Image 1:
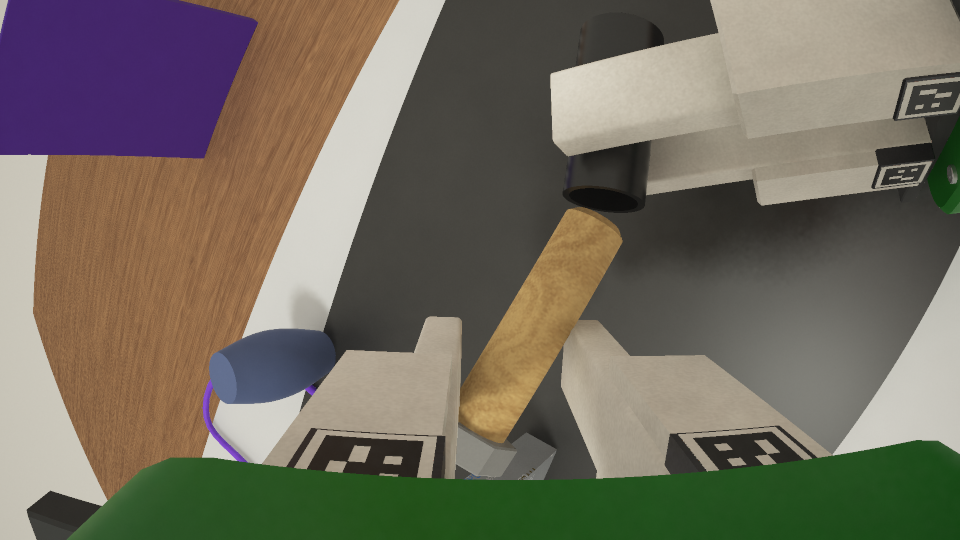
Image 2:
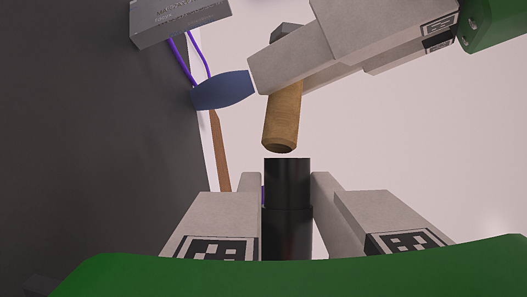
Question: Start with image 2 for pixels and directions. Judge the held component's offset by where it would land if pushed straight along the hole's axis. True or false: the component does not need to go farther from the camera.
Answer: True

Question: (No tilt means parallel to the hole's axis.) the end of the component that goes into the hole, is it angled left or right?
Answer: left

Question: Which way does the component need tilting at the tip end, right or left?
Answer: Right

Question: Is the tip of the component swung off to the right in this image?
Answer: No.

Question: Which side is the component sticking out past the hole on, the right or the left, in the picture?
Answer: left

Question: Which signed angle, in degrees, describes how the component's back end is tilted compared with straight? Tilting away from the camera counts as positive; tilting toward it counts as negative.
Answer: +20°

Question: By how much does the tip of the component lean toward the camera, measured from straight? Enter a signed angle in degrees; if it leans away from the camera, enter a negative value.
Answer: 20°
